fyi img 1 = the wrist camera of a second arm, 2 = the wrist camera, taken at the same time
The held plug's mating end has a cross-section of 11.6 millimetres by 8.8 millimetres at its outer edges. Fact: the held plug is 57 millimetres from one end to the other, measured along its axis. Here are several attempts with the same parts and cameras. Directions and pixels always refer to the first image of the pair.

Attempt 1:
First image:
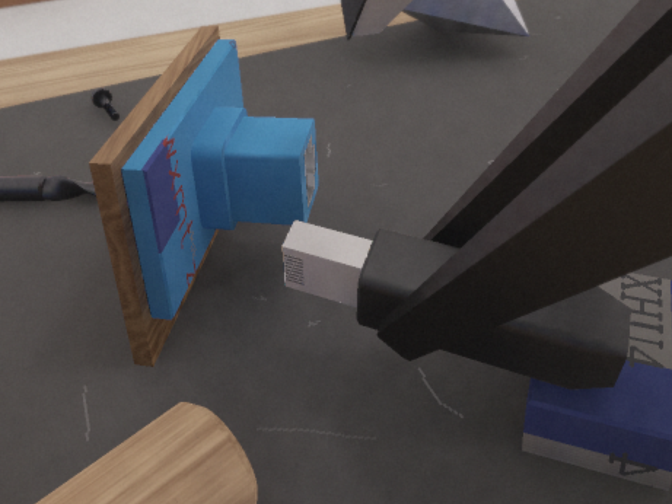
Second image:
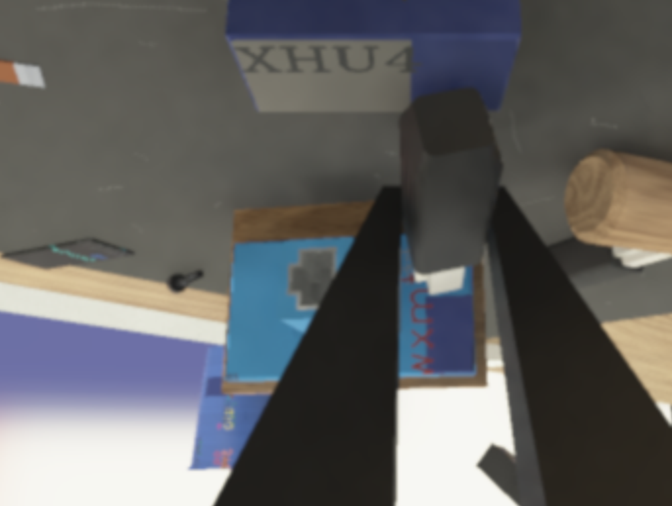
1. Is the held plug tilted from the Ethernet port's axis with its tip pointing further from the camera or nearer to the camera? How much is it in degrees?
Further, 4°
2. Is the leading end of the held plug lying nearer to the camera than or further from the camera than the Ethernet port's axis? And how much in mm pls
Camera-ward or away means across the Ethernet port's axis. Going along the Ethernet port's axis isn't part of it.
Nearer, 21.6 mm
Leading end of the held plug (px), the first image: (289, 253)
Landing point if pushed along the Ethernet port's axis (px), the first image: (283, 252)

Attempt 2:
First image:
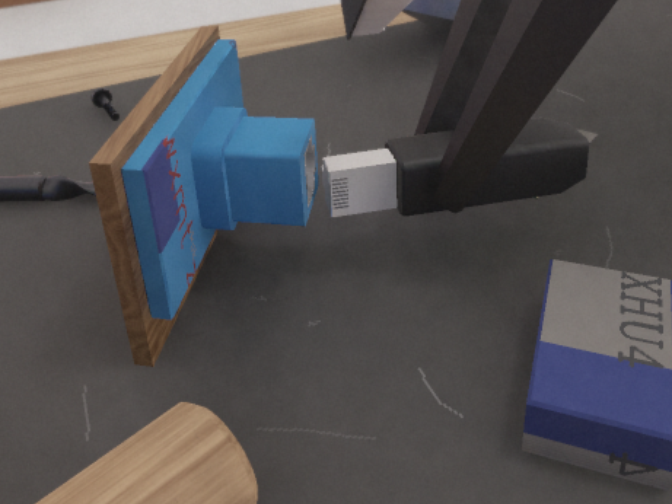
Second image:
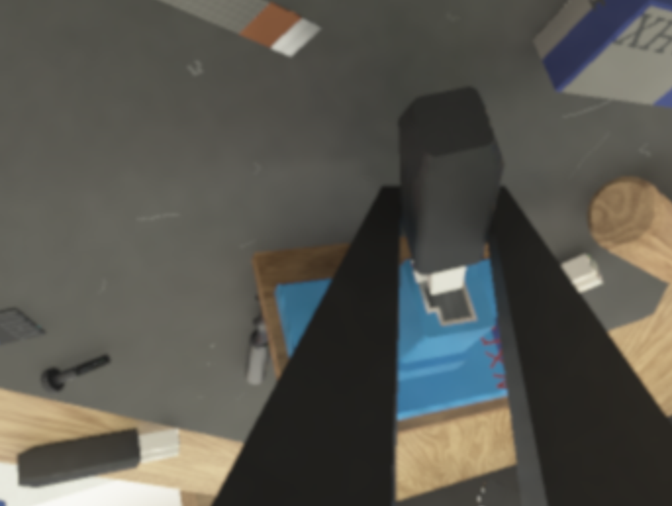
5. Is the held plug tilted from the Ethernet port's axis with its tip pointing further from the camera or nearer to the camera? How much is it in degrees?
Nearer, 18°
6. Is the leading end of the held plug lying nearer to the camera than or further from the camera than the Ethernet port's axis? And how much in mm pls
Further, 4.6 mm
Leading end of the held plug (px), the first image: (326, 187)
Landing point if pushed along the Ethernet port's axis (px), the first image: (312, 186)

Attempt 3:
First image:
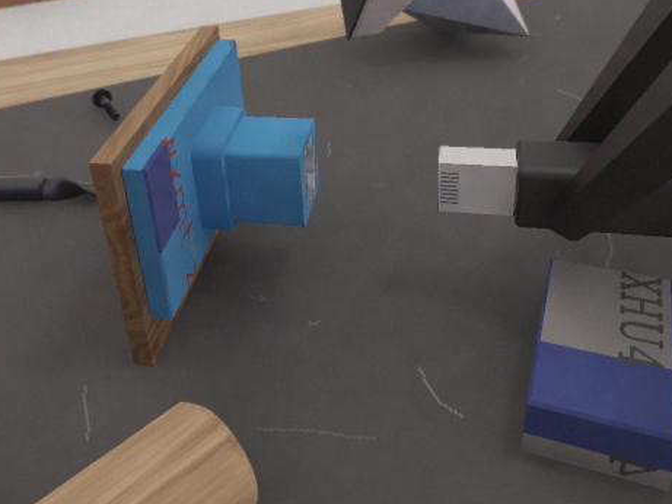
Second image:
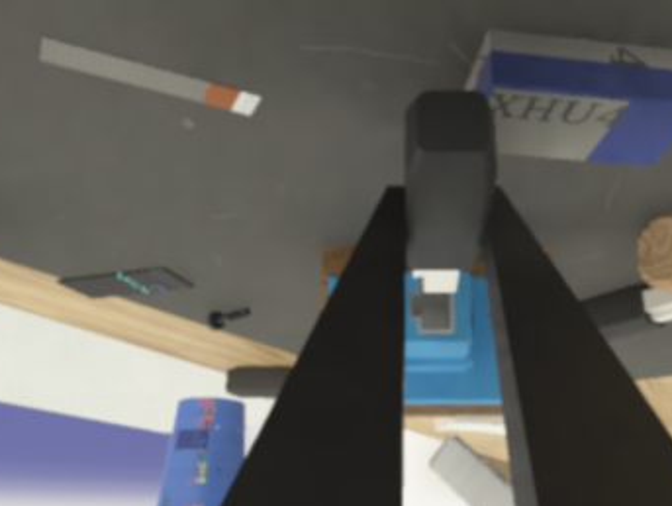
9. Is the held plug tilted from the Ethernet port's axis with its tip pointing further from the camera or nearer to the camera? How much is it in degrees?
0°
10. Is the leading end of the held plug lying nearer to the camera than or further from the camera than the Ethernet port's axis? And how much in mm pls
0.0 mm
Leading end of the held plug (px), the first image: (438, 178)
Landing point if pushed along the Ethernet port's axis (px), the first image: (309, 171)
